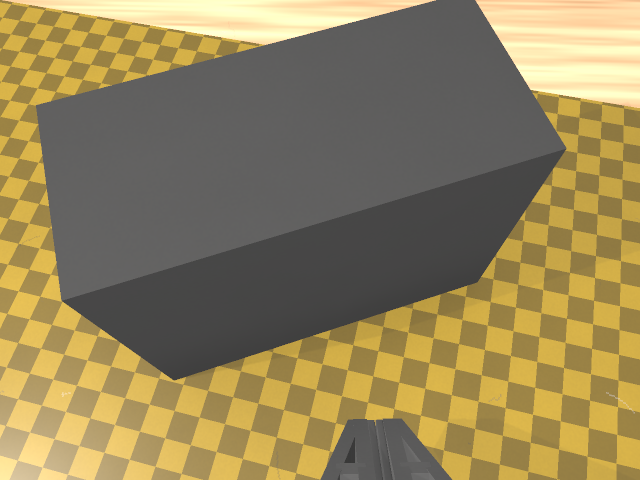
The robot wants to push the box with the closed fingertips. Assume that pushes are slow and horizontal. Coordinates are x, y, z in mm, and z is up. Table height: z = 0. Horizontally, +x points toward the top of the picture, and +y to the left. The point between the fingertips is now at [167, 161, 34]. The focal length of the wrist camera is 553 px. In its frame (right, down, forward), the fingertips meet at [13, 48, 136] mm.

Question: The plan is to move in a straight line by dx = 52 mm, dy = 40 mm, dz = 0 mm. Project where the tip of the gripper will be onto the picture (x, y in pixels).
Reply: [226, 245]

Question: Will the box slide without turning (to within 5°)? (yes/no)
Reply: no

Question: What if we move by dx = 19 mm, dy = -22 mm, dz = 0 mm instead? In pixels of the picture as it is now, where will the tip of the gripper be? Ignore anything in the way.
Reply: [455, 356]

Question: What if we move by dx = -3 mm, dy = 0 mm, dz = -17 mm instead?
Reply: [371, 454]
